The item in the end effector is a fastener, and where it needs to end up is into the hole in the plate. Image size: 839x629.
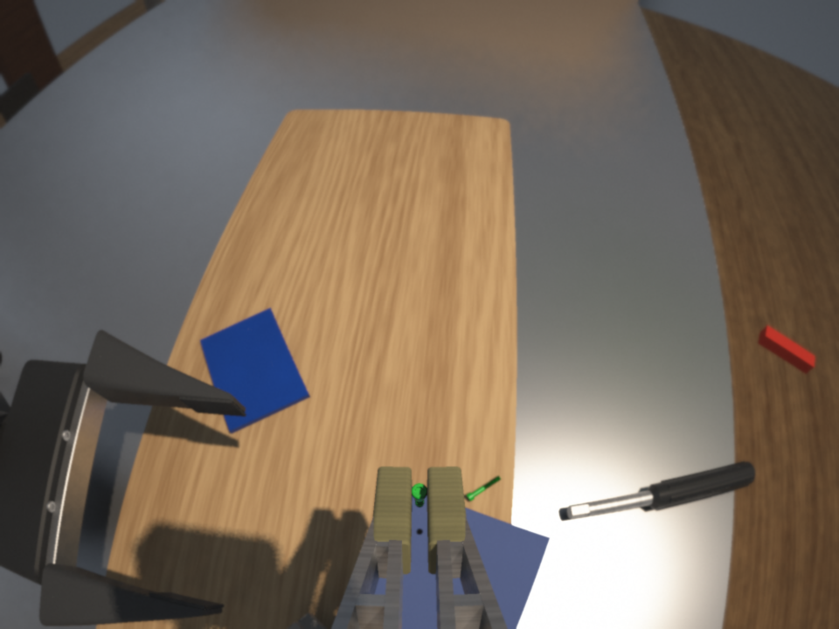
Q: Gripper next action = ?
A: It's lined up and straight, so guide it straight in.
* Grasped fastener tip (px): (419, 503)
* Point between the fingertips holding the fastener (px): (419, 483)
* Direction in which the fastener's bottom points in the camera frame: [0.00, 0.55, 0.84]
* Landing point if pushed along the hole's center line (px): (419, 531)
